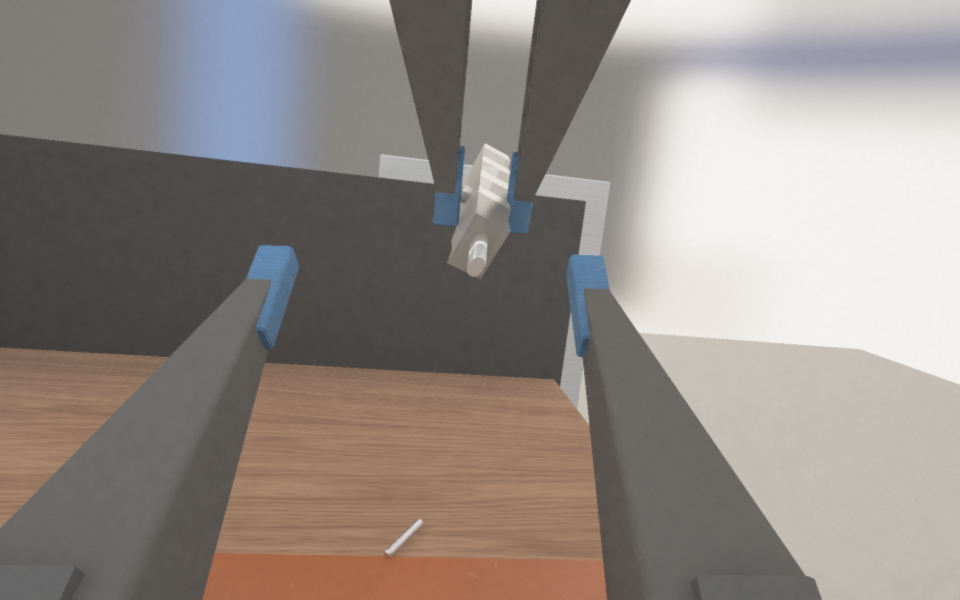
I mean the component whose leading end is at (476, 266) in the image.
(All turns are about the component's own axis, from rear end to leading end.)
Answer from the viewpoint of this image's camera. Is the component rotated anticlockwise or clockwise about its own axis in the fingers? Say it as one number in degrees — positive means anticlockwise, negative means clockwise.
-22
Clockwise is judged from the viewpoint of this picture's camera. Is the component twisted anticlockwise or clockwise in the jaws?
Clockwise
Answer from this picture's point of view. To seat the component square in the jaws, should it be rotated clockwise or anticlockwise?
Anticlockwise
